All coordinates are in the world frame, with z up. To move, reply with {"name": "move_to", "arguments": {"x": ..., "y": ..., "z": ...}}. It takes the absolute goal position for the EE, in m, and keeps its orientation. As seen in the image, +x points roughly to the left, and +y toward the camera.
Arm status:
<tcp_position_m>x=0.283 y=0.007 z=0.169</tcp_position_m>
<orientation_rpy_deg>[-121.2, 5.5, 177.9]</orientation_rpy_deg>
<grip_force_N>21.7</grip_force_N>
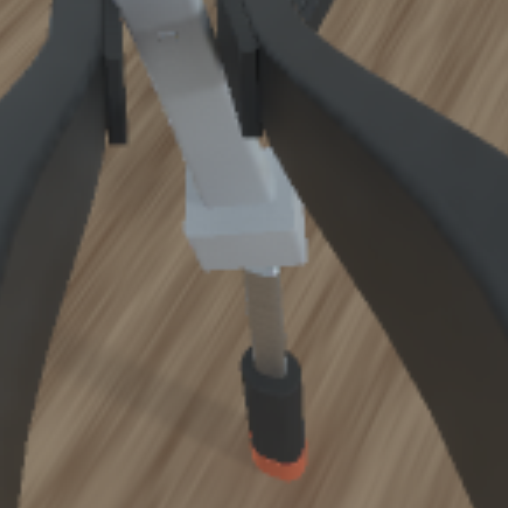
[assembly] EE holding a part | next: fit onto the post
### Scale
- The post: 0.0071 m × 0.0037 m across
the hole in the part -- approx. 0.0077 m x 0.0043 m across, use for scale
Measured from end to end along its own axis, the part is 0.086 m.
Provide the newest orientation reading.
[-121.2, 5.5, 177.9]
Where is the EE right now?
x=0.283 y=0.007 z=0.169
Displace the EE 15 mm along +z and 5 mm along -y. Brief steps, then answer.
Now at x=0.283 y=0.007 z=0.169
Move by x=0.000 y=-0.005 z=0.015
x: 0.283 + 0.000 = 0.283
y: 0.007 - 0.005 = 0.002
z: 0.169 + 0.015 = 0.184
Answer: {"name": "move_to", "arguments": {"x": 0.283, "y": 0.002, "z": 0.184}}
